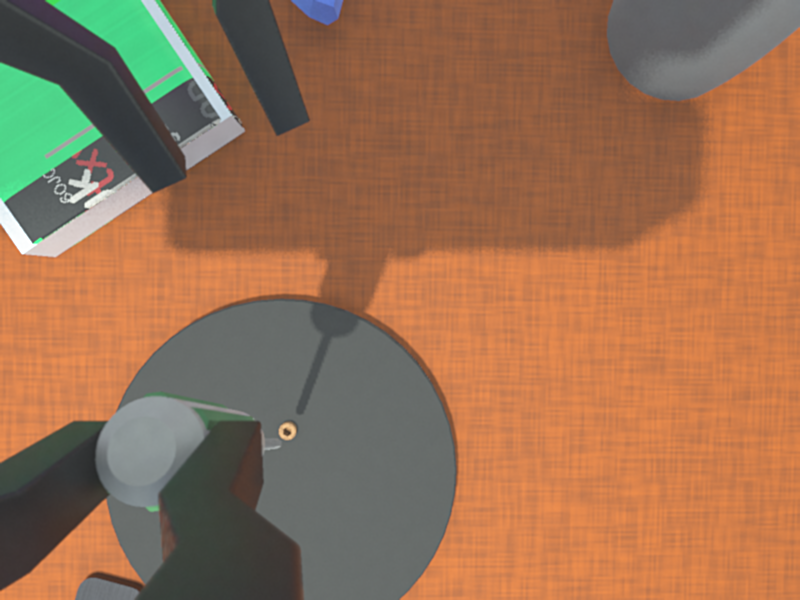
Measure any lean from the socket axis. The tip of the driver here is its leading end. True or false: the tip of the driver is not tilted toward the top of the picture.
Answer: True
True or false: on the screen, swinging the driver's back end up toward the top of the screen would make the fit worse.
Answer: True
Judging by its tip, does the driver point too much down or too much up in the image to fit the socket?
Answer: down
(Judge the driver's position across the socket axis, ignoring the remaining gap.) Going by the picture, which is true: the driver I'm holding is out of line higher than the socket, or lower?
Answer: higher
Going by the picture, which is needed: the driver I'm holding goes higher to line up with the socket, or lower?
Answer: lower
